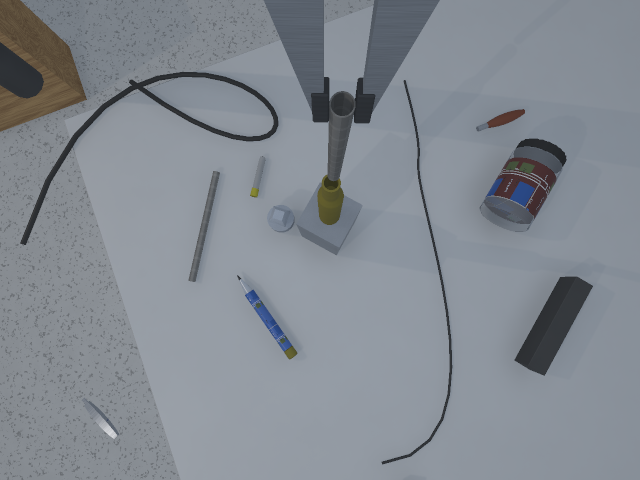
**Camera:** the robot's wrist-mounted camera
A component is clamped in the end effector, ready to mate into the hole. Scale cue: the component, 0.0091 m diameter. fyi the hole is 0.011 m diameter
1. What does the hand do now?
Swing the component's top 7.1° to the far side, pivoting on its tip. Move the component 1.4 mm left and 4.2 mm to the near side. Then guide it straight in.
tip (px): (333, 174)
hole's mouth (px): (331, 182)
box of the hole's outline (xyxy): [323, 175, 338, 190]
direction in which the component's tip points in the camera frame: [0.02, 0.00, 1.00]
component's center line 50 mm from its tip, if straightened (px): (335, 150)
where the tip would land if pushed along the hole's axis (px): (333, 177)
